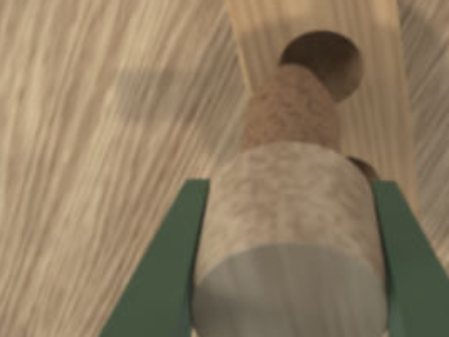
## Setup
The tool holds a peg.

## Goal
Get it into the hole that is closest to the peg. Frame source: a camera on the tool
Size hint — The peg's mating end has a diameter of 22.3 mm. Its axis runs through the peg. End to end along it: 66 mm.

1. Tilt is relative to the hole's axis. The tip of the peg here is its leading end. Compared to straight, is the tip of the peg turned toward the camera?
Yes
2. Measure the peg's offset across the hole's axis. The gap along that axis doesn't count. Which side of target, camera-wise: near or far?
Far.
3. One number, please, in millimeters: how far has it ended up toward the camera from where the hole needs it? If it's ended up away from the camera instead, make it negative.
-3.4 mm
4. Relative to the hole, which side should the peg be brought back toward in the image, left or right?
Right
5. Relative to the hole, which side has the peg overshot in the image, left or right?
Left
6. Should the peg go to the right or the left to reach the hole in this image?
The right
